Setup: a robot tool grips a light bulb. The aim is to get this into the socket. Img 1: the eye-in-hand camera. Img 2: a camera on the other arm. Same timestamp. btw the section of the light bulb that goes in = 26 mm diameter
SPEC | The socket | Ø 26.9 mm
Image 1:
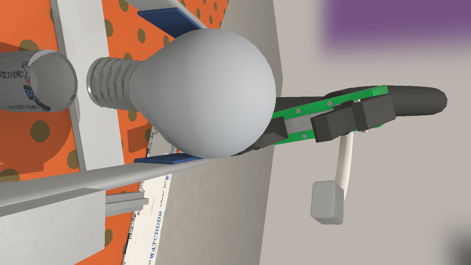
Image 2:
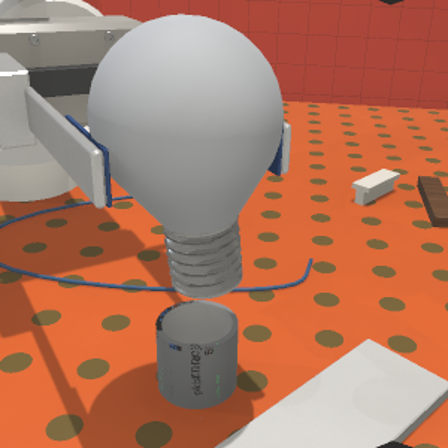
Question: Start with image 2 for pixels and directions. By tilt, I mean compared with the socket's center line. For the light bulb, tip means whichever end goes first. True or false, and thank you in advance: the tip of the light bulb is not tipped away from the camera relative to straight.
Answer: False
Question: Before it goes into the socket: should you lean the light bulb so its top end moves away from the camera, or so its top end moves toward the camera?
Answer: away
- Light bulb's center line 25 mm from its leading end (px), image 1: (145, 87)
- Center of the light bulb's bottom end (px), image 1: (103, 82)
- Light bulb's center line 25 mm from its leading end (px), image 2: (199, 217)
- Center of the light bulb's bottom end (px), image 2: (207, 279)
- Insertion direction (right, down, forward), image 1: [-0.96, -0.02, 0.28]
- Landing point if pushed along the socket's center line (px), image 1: (66, 83)
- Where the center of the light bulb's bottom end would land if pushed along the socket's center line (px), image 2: (207, 333)
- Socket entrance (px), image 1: (54, 81)
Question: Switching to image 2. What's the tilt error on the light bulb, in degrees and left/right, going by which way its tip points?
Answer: 6° right
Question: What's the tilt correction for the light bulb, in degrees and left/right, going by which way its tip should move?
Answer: 6° left
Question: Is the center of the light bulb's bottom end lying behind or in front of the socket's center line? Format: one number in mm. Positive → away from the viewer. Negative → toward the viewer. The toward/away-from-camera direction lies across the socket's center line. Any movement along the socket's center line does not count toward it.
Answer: -6.9
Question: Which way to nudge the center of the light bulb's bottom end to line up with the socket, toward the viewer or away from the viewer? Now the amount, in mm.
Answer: Away, 6.9 mm
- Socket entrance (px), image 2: (197, 322)
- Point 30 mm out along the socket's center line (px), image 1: (103, 79)
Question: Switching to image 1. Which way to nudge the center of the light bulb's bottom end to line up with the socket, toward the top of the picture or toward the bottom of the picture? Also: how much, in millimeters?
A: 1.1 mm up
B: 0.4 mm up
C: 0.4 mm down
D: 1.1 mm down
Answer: A
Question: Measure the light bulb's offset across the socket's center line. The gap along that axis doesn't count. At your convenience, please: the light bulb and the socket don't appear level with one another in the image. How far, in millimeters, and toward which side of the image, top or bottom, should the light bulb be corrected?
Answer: Toward the top, 1.1 mm
